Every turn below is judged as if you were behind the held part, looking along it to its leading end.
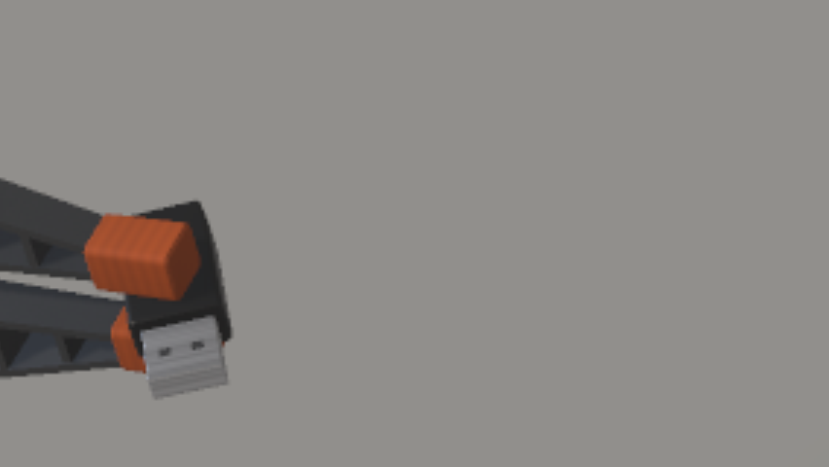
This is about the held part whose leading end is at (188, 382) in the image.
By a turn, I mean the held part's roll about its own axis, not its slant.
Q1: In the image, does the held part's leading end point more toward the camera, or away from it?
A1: toward
